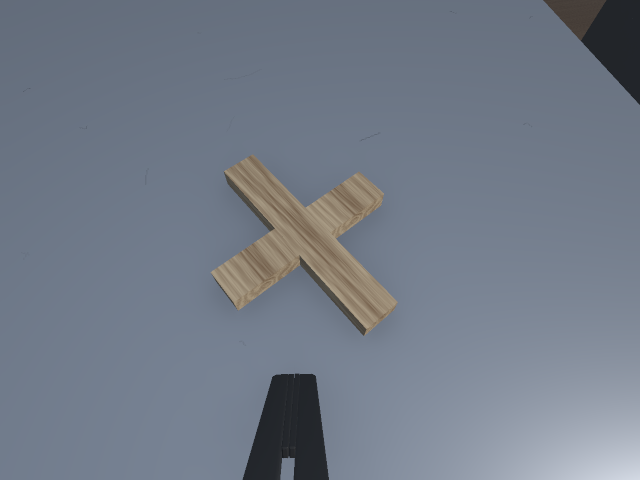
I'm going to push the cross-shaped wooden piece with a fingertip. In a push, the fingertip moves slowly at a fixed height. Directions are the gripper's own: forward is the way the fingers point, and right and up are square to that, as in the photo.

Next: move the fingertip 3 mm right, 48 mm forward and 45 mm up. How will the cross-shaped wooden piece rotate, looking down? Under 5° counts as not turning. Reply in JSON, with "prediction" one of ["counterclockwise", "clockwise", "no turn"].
{"prediction": "no turn"}

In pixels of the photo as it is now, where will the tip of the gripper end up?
[301, 244]

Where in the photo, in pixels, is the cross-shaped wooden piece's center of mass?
[302, 236]

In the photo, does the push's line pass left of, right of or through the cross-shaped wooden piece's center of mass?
Through it

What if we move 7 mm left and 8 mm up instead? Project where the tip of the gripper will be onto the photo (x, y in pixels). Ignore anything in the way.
[276, 361]
